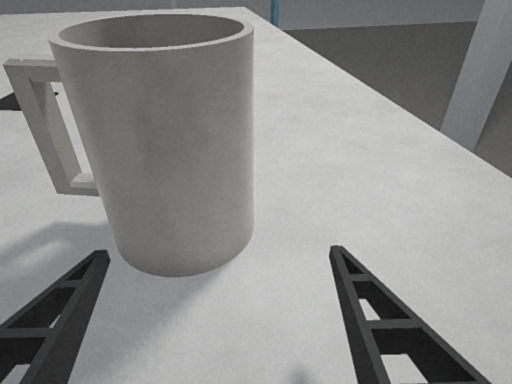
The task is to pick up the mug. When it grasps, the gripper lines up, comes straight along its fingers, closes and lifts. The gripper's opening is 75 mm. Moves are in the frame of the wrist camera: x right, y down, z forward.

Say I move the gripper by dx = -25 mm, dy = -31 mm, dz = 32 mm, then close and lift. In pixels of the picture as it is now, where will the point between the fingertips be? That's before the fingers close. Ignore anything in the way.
[171, 168]

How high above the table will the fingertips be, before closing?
45 mm

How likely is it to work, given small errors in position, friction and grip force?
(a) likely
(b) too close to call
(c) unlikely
a

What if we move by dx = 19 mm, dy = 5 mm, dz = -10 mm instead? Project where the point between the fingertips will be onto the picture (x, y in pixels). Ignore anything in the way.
[277, 276]

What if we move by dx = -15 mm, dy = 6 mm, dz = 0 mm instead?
[175, 271]

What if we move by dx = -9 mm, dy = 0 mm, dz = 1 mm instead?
[193, 252]

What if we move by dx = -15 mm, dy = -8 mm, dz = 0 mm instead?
[176, 228]

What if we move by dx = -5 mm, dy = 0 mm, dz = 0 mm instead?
[204, 252]

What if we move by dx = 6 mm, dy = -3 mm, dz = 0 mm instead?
[238, 244]

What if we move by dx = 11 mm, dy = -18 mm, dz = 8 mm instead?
[252, 200]

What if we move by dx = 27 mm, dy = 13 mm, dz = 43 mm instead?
[287, 264]
